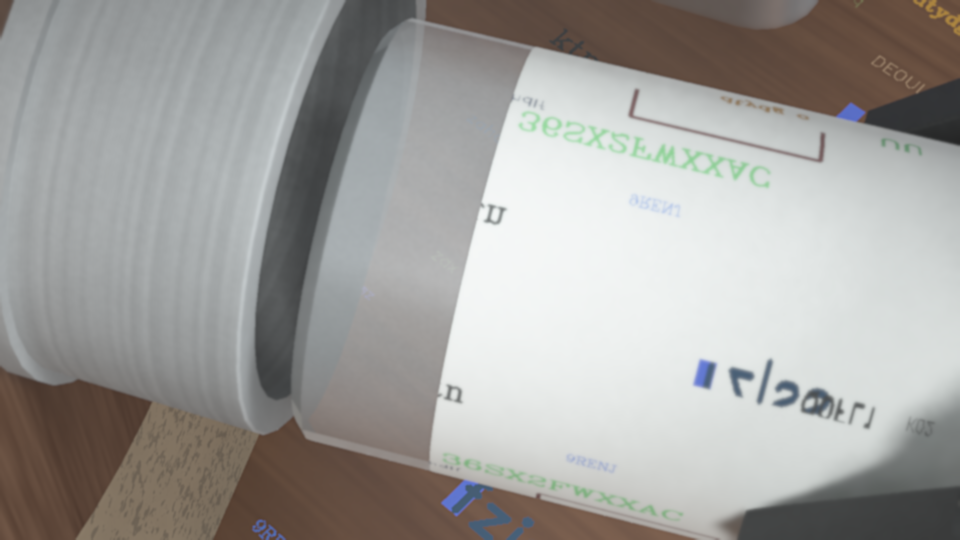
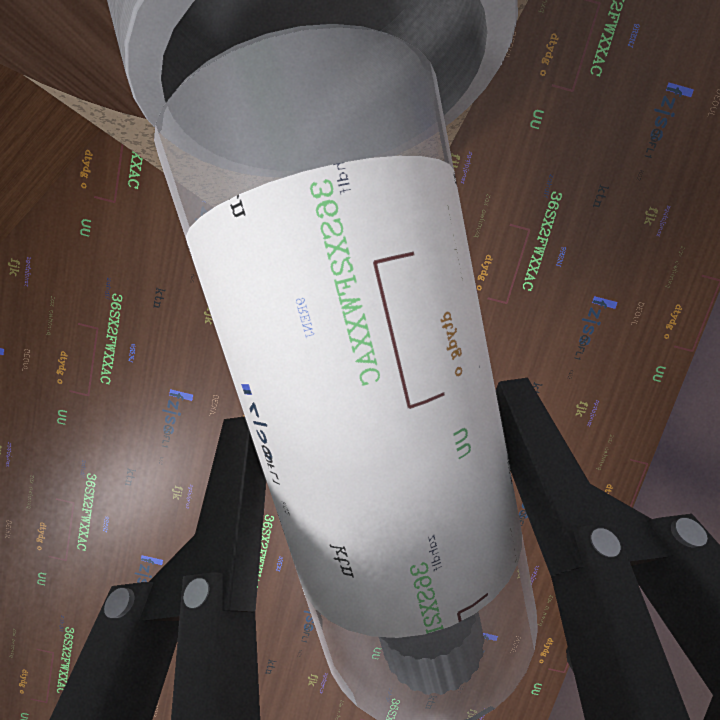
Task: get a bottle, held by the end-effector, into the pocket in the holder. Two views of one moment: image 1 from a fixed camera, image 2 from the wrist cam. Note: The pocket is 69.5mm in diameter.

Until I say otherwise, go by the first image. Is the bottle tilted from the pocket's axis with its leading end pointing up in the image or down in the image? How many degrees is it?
2 degrees down
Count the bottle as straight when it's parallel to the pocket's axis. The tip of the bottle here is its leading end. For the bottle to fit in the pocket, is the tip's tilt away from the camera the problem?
No
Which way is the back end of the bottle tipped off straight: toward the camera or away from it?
The back end is tipped away from the camera.
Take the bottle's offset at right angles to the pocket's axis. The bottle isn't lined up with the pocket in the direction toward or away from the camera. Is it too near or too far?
Too near
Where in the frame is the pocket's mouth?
(342, 177)
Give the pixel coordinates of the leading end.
(351, 227)
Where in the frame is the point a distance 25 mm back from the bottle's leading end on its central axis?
(515, 267)
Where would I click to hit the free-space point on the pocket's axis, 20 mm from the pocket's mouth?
(468, 212)
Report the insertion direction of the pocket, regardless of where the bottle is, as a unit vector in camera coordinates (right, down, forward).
[-0.95, -0.27, 0.14]
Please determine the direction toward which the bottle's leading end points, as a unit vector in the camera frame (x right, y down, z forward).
[-0.97, -0.24, 0.08]
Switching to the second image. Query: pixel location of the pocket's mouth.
(329, 103)
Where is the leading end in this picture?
(300, 130)
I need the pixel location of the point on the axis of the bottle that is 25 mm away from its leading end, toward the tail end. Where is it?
(328, 237)
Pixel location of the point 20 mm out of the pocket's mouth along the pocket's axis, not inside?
(345, 192)
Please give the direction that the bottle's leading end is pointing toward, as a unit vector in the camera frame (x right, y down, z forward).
[-0.25, -0.95, -0.18]
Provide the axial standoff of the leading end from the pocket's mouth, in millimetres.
4
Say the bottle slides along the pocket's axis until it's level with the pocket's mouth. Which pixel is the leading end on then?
(296, 111)
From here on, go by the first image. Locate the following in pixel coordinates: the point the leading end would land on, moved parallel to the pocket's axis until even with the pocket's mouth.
(323, 219)
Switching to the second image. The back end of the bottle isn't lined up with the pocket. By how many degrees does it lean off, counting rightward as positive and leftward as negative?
+4°
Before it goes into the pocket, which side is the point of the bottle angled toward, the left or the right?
It's angled toward the left.
